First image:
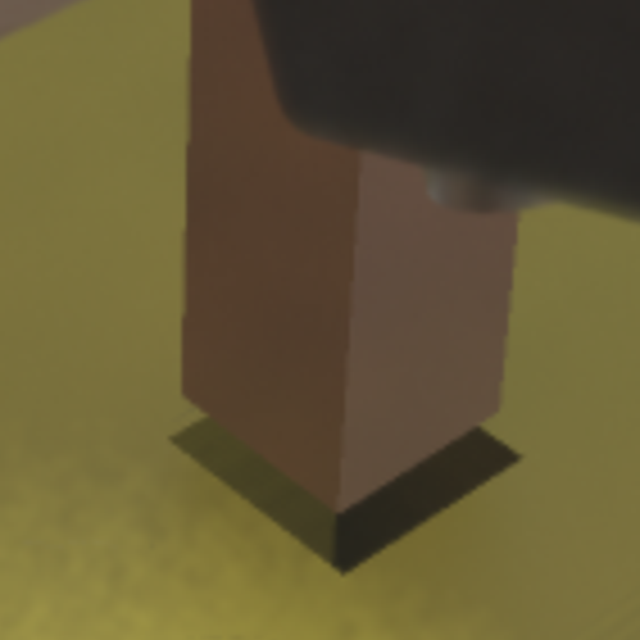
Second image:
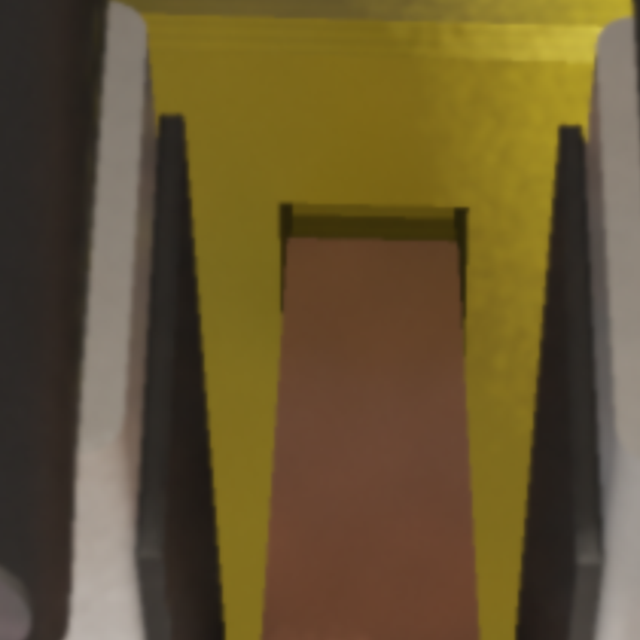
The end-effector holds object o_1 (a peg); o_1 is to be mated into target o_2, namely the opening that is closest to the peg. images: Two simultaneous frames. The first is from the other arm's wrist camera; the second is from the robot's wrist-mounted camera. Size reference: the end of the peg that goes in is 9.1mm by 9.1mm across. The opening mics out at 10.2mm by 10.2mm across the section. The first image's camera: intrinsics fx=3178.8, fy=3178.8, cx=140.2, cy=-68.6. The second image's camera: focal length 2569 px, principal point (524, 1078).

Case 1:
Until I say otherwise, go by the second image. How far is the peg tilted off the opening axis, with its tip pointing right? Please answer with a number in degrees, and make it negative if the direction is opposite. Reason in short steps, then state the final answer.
Tip at (372, 316)
30 mm back along its center line: (371, 596)
If it were straight, that would be at (371, 596)
The difference has a component of 0.5 px left
At about 21.75 px/mm, that's 0.5 / 21.75 = 0.0 mm
Its back end leans asin(0.0 / 30) = 0° that way
=> 0
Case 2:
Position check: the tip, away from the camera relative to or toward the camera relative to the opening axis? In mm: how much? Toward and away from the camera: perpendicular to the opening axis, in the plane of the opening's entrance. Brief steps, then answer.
The second image: tip at (372, 316), opening at (373, 295)
The first image: tip at (339, 412), opening at (345, 448)
Let g be the gap along the axis, d the offset away from the second image's camera, and s the offset to the right in the second image
s ≈ -0.1 mm
In the second image it looks 1.1 mm out along the axis: 0.41 g + 0.91 d = 1.1
In the first image it looks 1.4 mm out along the axis: 0.74 g + 0.46 d - 0.49 s = 1.4
Solving: g = 1.5 mm, d = 0.5 mm
=> Away, 0.5 mm
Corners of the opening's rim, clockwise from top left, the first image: (167, 439), (346, 332), (524, 457), (343, 575)
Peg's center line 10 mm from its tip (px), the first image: (351, 217)
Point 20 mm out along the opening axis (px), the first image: (370, 44)
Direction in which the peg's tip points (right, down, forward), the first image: [-0.01, 0.84, 0.55]
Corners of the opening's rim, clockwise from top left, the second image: (278, 202), (468, 207), (463, 383), (282, 380)
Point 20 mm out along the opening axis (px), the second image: (373, 467)
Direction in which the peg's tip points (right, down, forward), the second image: [-0.04, -0.65, 0.76]
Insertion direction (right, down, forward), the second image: [-0.04, -0.65, 0.76]
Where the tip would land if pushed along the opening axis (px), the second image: (372, 304)
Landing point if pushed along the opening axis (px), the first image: (337, 441)
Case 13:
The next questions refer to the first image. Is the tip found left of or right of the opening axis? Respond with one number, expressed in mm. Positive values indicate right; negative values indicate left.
-0.3
